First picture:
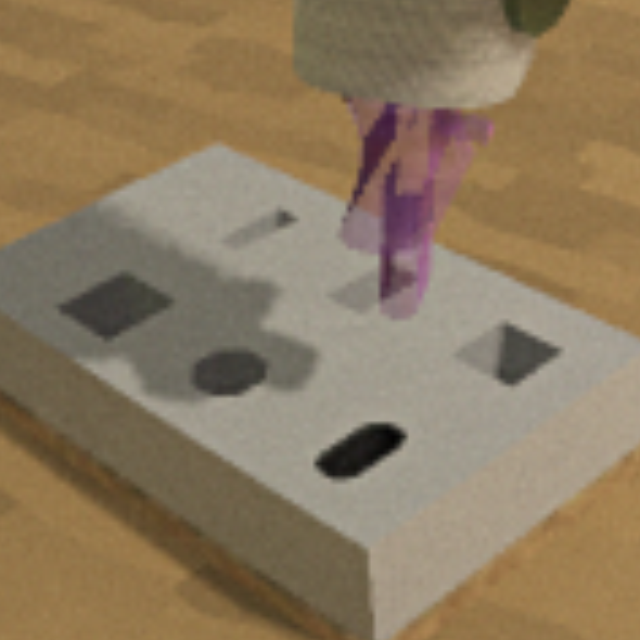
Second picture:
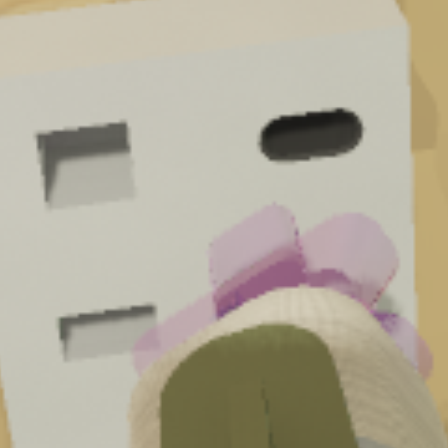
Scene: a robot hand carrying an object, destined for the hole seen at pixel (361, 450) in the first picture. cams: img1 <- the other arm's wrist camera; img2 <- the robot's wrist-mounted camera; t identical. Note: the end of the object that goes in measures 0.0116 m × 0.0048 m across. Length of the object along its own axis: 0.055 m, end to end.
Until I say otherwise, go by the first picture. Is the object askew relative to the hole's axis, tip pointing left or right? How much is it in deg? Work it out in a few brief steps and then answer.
Tip at x=404, y=296
30 mm back along its center line: x=414, y=84
If it were straight, that would be at x=397, y=84
The difference has a component of 16.9 px right
At about 8.4 px/mm, that's 16.9 / 8.4 = 2.0 mm
Its rear end leans asin(2.0 / 30) = 4° that way, so its tip points left
Answer: left, 4°

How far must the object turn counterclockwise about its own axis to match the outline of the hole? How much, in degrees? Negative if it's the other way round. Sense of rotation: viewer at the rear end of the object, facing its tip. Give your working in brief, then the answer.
Across its tip, its midline runs from x=387, y=293 to x=421, y=299
Matched to the hole, that would run from x=391, y=289 to x=417, y=303
So it's rolled about 30° counterclockwise
Answer: -30

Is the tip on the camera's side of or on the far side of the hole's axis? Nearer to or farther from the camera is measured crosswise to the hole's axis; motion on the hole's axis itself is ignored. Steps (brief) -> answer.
The first picture: tip at x=404, y=296, hole at x=361, y=450
The second picture: tip at x=250, y=235, hole at x=311, y=136
Let g be the gap along the axis, d the offset away from the first picture's camera, and s the offset to the right in the first picture
s ≈ 6.7 mm
In the first picture it looks 19.2 mm out along the axis: 0.79 g + 0.62 d - 0.01 s = 19.2
In the second picture it looks -10.7 mm across the axis (right is positive): -0.85 d - 0.53 s = -10.7
Solving: g = 17.8 mm, d = 8.4 mm
Answer: far side

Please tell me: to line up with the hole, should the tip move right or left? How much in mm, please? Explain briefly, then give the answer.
Tip at x=404, y=296, hole at x=361, y=450
Gap along the axis ≈ 17.9 mm
Pushed straight in, it lands at x=409, y=408
Its miss has a component of 50.4 px right
Scale that way ≈ 7.49 px/mm
Offset = 50.4 / 7.49 = 6.7 mm
Answer: left, 6.7 mm

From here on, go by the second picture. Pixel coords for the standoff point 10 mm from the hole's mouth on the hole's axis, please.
x=325, y=176

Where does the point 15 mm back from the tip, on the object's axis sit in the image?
x=263, y=307

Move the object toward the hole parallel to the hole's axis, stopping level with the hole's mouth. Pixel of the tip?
x=230, y=157
